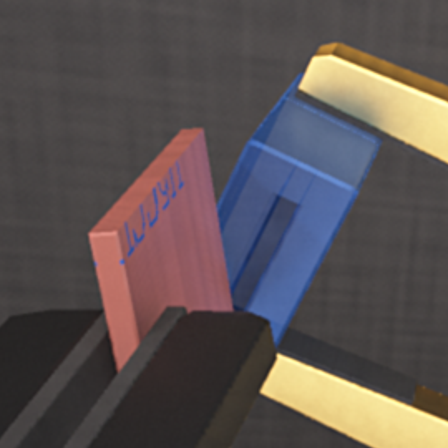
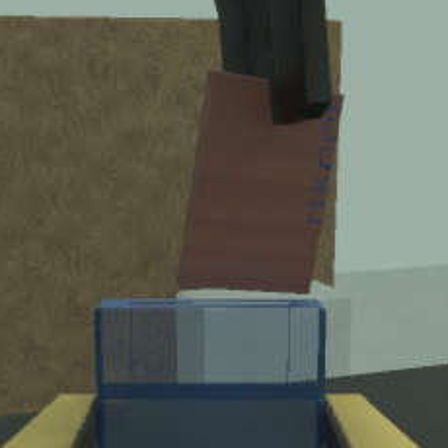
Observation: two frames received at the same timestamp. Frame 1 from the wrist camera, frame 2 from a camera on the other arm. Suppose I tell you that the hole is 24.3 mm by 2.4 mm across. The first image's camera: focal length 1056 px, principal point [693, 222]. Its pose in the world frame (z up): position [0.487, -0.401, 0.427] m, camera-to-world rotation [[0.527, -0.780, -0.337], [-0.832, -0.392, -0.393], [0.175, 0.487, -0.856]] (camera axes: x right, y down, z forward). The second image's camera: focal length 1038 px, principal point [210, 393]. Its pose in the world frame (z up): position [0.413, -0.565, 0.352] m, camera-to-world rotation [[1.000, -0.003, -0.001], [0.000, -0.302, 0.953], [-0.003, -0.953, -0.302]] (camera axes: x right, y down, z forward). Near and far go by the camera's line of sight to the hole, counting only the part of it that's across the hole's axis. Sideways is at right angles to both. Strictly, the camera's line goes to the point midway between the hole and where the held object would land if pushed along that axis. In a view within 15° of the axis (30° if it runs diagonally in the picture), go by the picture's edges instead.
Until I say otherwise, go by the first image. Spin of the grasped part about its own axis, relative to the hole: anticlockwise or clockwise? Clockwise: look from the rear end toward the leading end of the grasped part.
anticlockwise
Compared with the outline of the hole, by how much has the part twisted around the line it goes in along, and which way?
Anticlockwise, 31°.
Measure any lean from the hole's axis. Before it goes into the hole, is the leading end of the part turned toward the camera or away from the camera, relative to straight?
away
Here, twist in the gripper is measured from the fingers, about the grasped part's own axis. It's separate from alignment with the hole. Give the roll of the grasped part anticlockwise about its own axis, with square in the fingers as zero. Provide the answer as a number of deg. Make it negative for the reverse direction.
1
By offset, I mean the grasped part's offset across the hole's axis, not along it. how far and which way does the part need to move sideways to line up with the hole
6.0 mm right
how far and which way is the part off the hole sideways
6.0 mm left
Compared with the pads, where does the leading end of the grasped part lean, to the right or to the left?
left
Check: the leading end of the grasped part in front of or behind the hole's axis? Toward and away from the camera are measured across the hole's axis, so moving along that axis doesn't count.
in front
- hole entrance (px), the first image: [244, 285]
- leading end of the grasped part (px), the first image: [210, 233]
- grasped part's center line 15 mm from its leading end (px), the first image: [178, 286]
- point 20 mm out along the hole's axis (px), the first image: [185, 386]
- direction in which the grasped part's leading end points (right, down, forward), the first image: [-0.21, -0.34, 0.92]
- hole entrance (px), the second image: [210, 303]
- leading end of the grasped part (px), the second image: [245, 289]
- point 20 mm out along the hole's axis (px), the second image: [210, 170]
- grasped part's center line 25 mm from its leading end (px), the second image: [270, 129]
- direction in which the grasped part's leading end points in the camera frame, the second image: [-0.15, 0.96, 0.25]
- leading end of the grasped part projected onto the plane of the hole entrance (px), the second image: [244, 298]
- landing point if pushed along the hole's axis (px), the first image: [214, 227]
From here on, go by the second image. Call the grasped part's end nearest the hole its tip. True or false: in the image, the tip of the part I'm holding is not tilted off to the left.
False
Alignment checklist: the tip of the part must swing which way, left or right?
right
